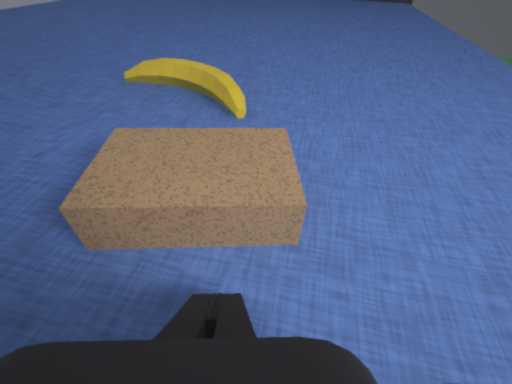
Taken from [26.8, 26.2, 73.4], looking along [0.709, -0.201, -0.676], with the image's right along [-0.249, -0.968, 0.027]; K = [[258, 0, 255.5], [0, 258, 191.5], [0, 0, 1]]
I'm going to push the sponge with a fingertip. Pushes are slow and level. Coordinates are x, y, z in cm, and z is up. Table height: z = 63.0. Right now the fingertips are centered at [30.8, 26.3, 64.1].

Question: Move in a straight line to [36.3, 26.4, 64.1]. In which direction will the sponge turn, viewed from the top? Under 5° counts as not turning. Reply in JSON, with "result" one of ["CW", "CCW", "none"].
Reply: {"result": "none"}

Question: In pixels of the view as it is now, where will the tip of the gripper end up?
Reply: [200, 202]

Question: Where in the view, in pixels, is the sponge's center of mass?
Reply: [199, 181]

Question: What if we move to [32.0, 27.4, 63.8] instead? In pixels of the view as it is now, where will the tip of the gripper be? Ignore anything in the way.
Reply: [185, 290]

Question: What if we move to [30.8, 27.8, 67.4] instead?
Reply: [148, 272]

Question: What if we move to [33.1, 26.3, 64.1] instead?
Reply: [209, 256]

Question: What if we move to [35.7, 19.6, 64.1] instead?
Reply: [328, 190]
